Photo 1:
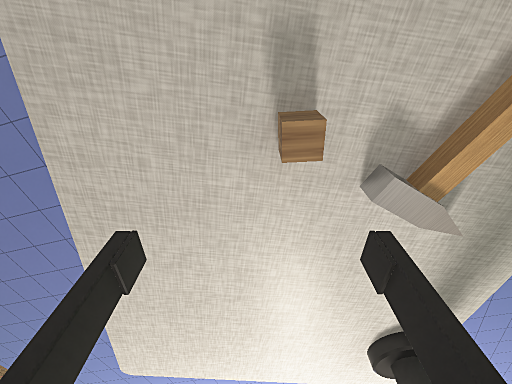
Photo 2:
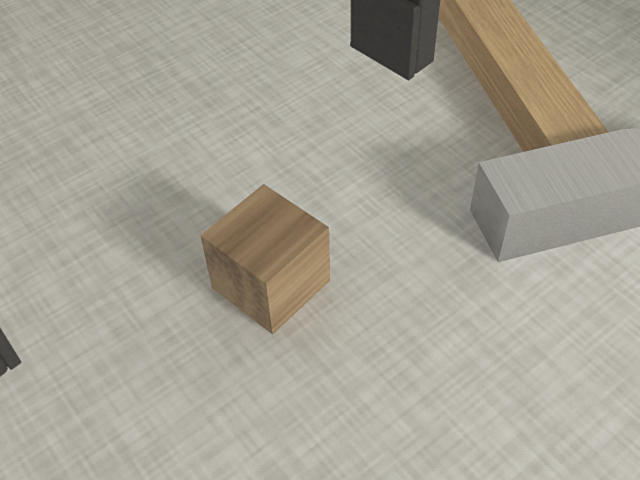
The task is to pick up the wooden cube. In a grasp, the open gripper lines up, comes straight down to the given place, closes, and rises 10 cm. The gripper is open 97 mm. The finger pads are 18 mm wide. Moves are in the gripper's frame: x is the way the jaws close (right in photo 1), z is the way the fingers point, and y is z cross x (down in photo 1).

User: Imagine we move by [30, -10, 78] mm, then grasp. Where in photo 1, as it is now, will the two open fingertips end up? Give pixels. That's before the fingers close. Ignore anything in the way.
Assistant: [227, 155] and [365, 156]

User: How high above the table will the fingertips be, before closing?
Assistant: 12 mm

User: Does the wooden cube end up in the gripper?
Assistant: Yes.
